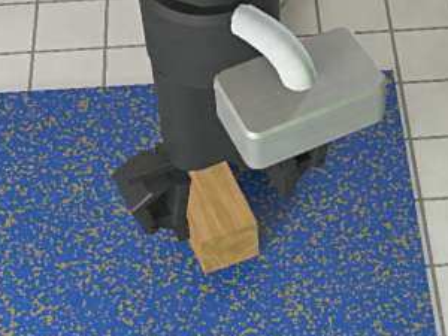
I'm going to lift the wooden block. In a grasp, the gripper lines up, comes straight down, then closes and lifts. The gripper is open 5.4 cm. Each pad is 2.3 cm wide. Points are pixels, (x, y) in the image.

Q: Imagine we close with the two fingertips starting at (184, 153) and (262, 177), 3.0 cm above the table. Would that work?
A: No
